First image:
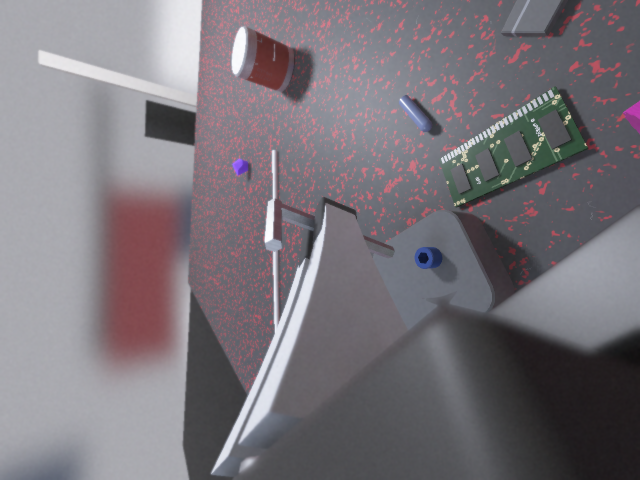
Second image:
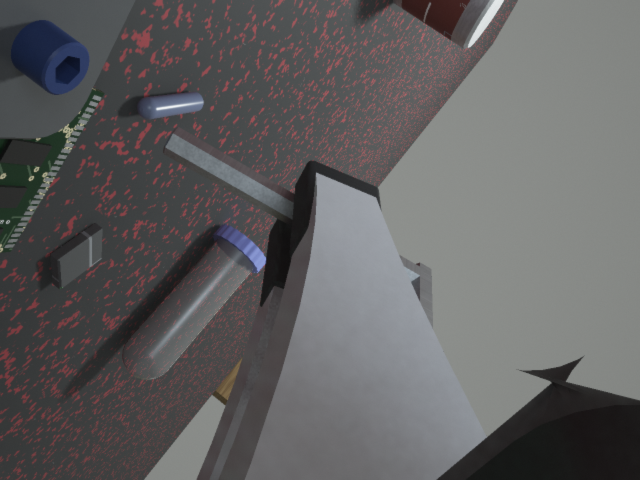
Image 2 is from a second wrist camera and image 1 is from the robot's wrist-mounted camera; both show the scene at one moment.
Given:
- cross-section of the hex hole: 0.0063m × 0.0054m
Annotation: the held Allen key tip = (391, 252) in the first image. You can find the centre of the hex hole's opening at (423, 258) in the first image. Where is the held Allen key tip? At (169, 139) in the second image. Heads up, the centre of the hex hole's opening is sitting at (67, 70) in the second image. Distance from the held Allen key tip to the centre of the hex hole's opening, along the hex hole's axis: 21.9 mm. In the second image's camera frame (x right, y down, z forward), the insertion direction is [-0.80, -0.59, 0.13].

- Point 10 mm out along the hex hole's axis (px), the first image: (410, 258)
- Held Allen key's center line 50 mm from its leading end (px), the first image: (288, 214)
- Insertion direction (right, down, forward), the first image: [0.81, 0.01, 0.59]
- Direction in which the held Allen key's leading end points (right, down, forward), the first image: [0.86, 0.31, 0.41]
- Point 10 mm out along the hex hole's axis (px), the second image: (109, 101)
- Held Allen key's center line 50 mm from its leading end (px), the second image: (397, 269)
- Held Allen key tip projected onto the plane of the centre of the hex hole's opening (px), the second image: (79, 73)
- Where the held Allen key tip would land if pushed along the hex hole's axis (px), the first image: (420, 251)

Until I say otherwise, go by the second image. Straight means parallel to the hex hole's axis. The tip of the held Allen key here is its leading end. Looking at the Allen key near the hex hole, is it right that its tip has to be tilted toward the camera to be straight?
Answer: No

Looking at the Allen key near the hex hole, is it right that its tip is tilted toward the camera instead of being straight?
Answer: Yes

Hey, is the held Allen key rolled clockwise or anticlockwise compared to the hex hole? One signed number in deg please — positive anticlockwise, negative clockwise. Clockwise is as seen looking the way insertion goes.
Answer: 18

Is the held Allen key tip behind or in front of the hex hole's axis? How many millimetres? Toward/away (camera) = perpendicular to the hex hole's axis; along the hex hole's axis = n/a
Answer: Behind, 3.1 mm

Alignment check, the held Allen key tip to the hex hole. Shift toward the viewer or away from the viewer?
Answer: Toward

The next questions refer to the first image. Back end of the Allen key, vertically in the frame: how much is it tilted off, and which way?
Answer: 18°, up
